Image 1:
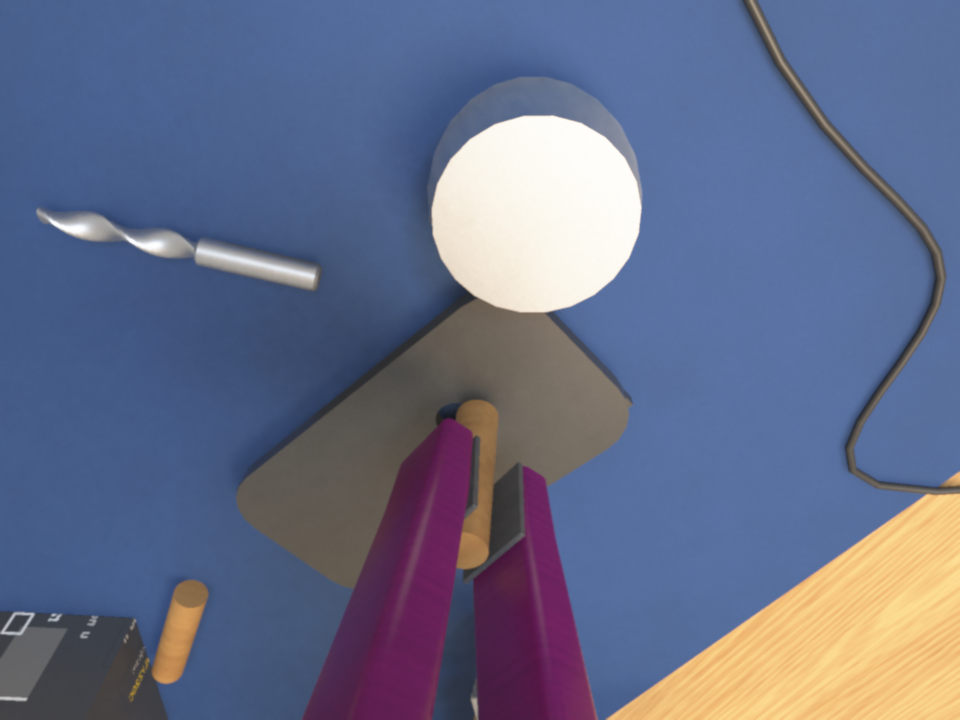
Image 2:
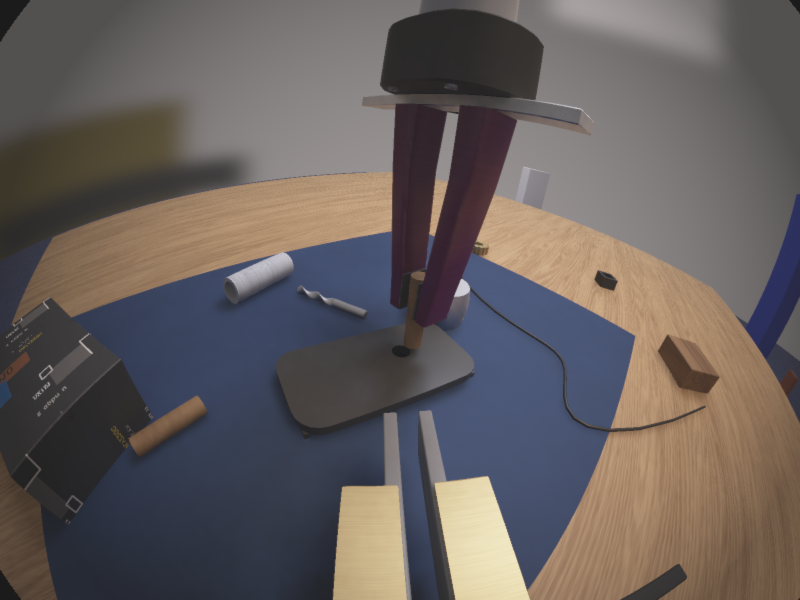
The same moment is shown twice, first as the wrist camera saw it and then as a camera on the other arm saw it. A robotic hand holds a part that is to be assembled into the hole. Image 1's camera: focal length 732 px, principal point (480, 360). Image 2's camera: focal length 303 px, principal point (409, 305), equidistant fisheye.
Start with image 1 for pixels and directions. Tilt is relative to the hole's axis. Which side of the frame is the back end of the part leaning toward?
Left
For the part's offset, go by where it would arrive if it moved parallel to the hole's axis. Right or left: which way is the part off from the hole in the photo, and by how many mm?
Right, 5.3 mm
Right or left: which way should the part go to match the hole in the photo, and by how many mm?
Left, 5.3 mm
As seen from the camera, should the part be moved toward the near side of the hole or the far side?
far
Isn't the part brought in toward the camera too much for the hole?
Yes
